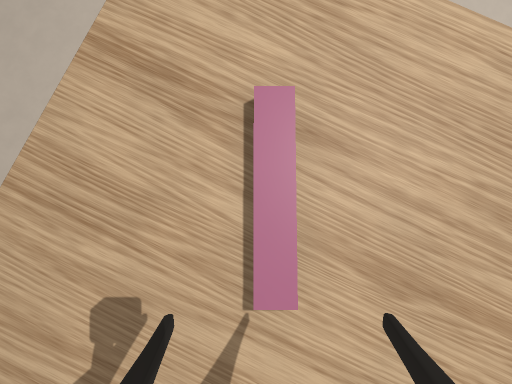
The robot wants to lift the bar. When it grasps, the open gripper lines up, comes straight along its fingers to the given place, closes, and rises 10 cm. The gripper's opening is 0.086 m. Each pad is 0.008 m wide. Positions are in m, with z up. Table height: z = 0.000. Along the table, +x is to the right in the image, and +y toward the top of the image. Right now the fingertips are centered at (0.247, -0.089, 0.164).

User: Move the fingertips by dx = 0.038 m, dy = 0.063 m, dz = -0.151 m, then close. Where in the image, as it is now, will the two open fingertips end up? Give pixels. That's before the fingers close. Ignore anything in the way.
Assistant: (260, 197) and (352, 197)

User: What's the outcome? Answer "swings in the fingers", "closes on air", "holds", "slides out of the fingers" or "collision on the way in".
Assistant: collision on the way in
